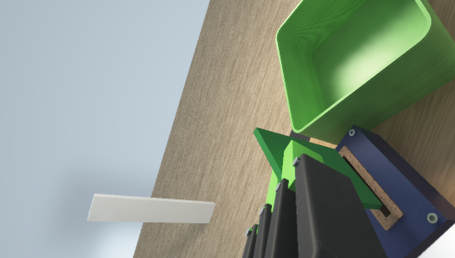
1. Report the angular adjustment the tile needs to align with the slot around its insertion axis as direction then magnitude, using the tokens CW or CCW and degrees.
CW 1.6
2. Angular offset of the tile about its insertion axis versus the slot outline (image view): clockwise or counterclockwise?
counterclockwise
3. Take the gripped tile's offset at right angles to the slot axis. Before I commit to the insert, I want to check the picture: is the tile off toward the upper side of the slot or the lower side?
It's off toward the upper side in the picture.
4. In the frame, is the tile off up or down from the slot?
up
